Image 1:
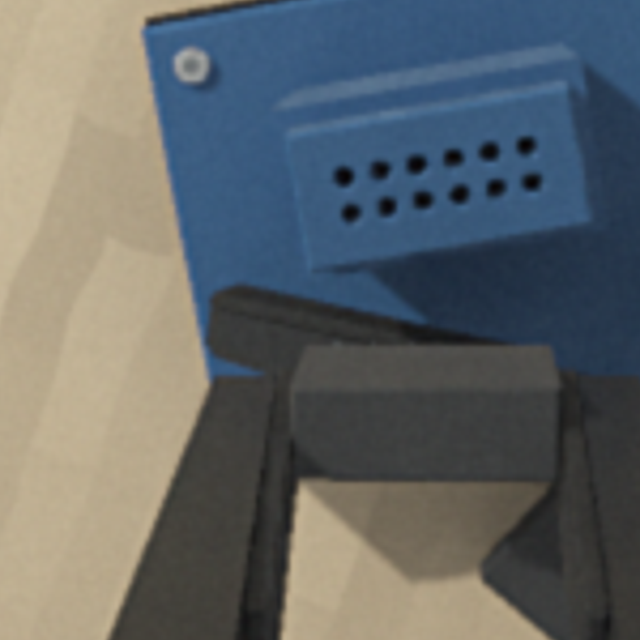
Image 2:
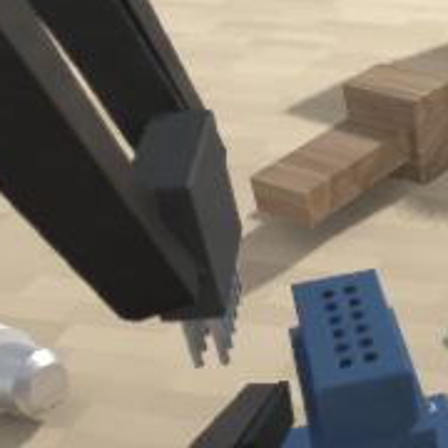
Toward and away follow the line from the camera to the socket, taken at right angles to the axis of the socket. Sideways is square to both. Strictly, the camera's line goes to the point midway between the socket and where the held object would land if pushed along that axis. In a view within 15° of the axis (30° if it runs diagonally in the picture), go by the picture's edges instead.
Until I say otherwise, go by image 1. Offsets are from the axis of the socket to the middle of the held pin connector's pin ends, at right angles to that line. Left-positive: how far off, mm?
0.8 mm
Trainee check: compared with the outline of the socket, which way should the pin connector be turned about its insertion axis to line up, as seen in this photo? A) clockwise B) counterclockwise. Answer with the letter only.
B
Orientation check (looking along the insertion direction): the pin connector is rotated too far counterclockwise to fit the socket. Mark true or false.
False
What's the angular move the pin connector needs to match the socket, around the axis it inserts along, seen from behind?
10.0 degrees counterclockwise
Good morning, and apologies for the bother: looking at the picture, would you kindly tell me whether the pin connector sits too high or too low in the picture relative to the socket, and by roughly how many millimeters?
Too low, by 18.0 mm
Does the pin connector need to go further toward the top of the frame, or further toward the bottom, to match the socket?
Further toward the top
